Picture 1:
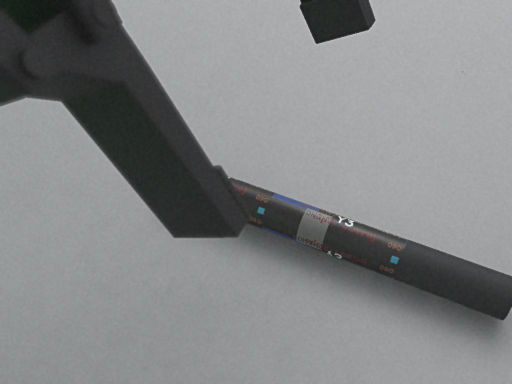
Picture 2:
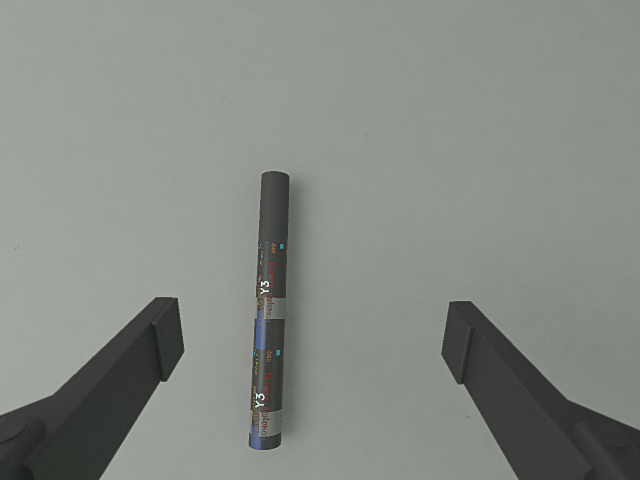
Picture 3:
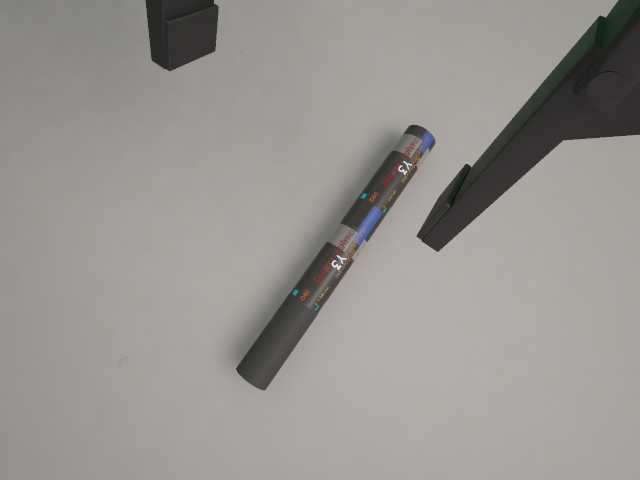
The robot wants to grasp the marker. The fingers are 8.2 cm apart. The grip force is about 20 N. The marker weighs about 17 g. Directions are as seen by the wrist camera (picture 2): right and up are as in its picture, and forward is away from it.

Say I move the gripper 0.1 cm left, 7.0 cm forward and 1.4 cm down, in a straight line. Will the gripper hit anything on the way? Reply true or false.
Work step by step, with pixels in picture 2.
Path of the gripper's tip: [313, 326] to [314, 318]
Height above the table: 8.3 cm to 1.2 cm
Nothing is in the way.
Answer: false

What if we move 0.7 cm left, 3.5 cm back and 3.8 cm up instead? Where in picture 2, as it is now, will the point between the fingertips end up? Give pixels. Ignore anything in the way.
[277, 186]

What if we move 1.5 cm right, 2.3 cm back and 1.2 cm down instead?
[373, 401]
